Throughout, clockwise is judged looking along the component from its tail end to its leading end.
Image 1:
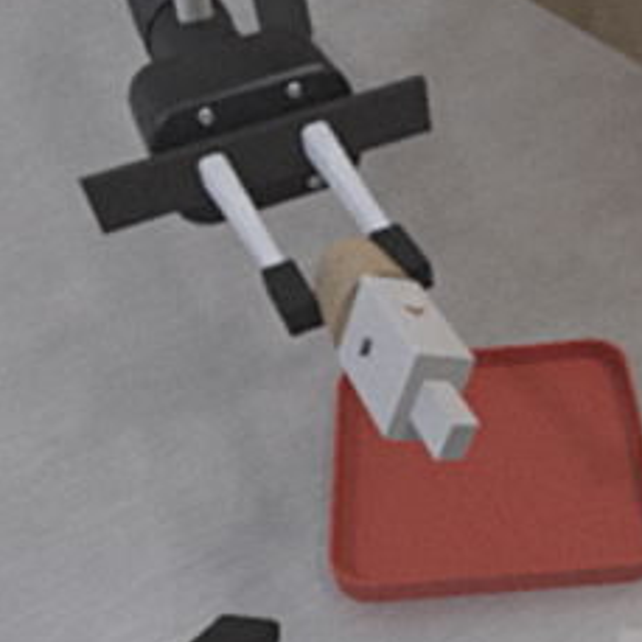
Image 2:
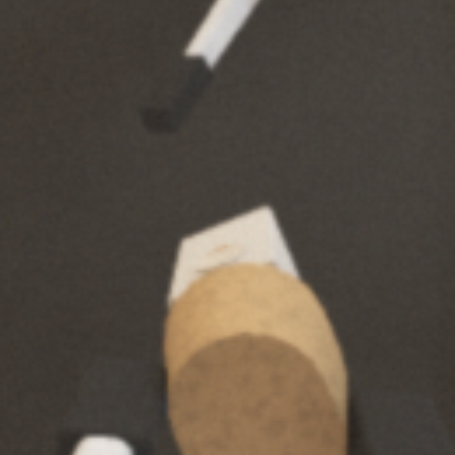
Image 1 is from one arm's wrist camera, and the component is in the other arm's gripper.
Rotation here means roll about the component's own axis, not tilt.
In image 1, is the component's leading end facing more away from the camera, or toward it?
Toward
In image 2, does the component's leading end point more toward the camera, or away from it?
Away
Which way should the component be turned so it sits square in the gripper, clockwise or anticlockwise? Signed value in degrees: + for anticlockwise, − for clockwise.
-29
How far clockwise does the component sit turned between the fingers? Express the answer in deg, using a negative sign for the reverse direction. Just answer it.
-29
